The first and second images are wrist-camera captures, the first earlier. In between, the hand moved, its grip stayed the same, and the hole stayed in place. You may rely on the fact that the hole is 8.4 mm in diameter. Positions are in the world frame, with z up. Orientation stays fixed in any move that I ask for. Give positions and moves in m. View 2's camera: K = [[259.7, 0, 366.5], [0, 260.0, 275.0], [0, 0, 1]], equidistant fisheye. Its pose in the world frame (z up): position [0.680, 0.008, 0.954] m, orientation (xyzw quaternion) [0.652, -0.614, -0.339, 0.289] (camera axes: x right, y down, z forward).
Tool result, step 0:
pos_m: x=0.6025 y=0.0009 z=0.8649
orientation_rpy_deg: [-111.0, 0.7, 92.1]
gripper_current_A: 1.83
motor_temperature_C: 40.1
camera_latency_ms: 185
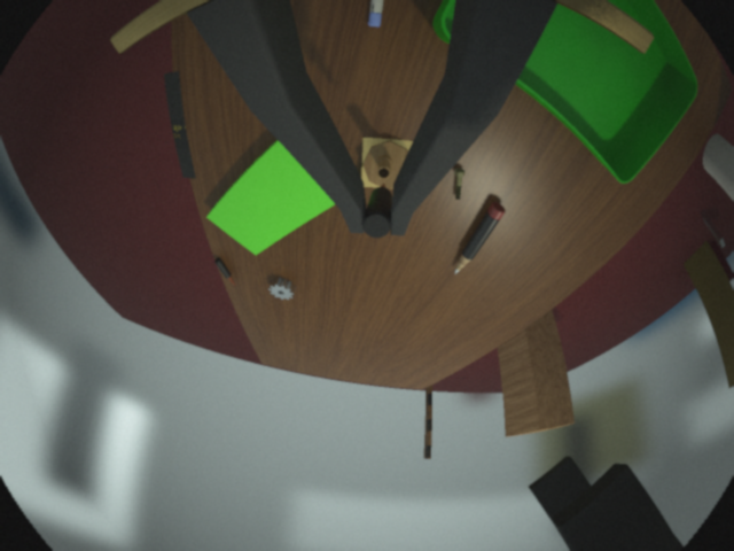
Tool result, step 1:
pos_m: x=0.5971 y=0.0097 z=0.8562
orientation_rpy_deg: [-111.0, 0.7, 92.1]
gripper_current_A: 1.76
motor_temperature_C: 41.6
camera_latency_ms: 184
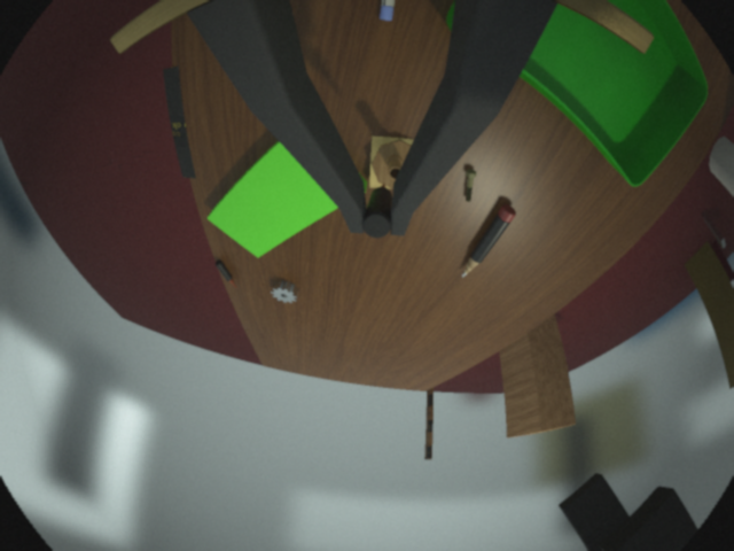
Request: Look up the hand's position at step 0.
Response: x=0.6025 y=0.0009 z=0.8649

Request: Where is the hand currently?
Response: x=0.5971 y=0.0097 z=0.8562
